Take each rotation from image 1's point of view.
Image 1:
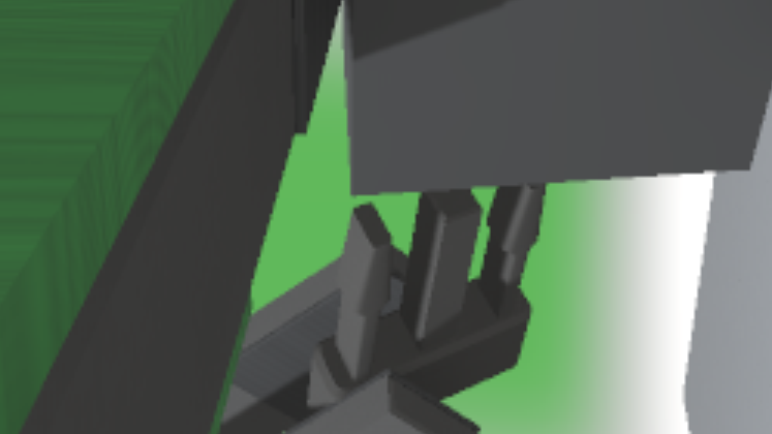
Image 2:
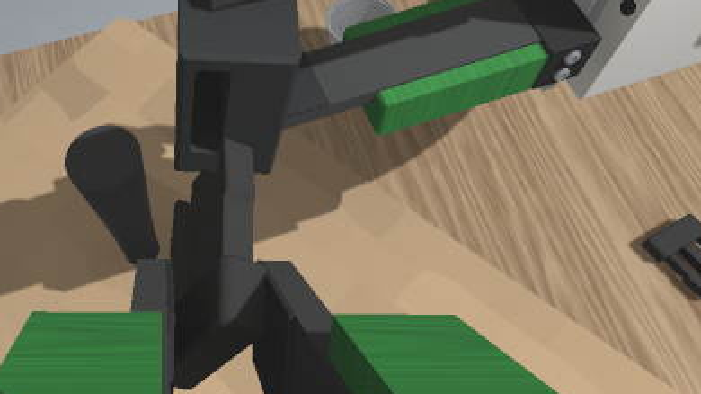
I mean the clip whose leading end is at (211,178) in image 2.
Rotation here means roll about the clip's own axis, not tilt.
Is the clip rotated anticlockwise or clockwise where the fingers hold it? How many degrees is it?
22 degrees anticlockwise

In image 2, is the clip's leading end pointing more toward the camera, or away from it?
away
